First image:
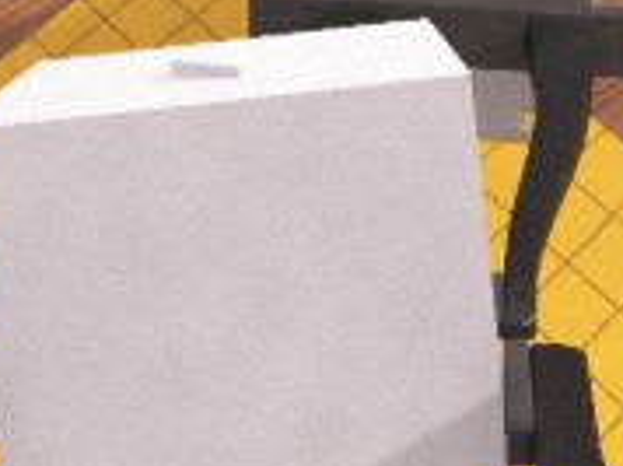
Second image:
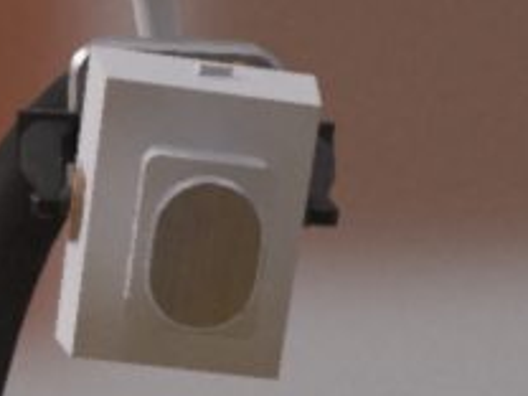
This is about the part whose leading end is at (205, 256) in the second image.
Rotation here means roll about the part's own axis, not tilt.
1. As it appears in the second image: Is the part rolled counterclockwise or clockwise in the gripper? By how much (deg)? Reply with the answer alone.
6° clockwise
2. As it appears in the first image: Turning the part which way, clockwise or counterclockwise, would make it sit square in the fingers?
clockwise
